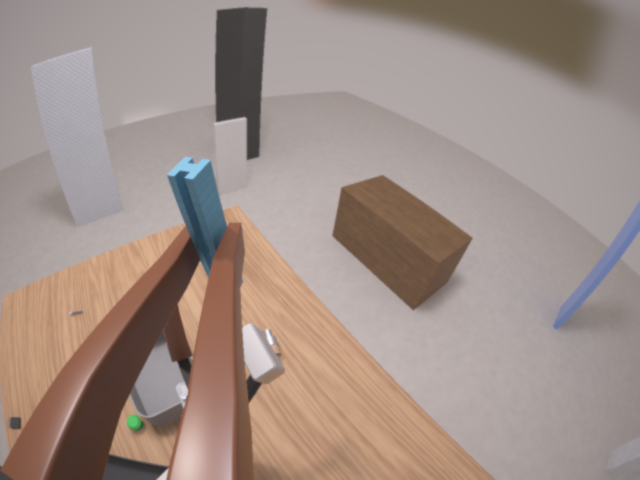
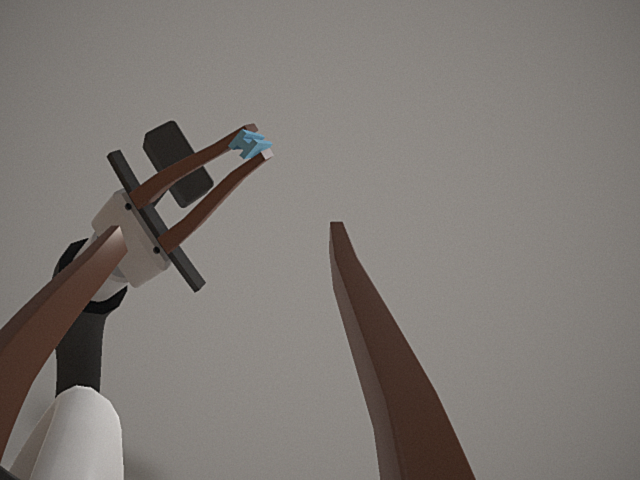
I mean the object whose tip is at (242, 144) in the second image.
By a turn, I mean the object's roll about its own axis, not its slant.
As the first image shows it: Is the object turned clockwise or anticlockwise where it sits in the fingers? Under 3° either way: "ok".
clockwise
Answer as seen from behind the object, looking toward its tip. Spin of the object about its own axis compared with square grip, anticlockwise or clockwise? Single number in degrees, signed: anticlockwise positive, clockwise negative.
-17
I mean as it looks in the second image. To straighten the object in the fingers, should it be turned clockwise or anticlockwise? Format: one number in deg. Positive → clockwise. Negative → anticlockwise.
17
